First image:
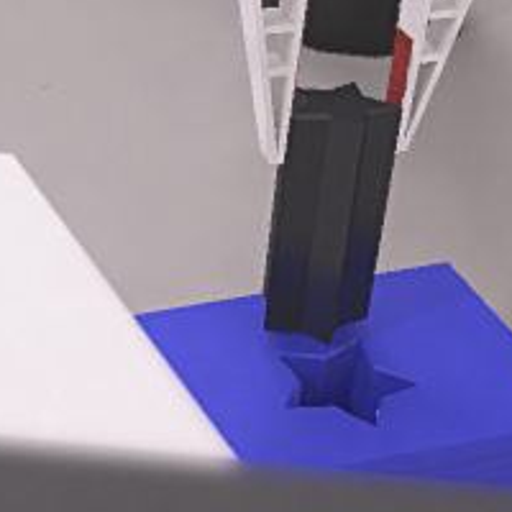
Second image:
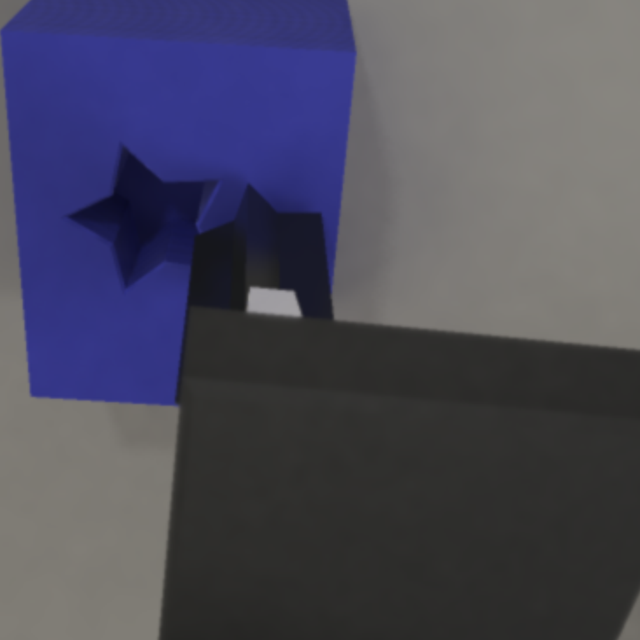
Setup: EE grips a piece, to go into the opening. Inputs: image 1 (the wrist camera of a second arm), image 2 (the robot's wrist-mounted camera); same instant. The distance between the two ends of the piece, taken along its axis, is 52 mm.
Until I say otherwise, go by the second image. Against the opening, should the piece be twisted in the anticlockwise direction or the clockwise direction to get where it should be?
anticlockwise
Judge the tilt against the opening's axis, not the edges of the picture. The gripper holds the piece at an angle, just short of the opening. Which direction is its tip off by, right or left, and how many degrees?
Left, 2.3 degrees
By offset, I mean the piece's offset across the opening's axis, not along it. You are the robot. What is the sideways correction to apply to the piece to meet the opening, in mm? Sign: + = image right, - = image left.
-21.4 mm
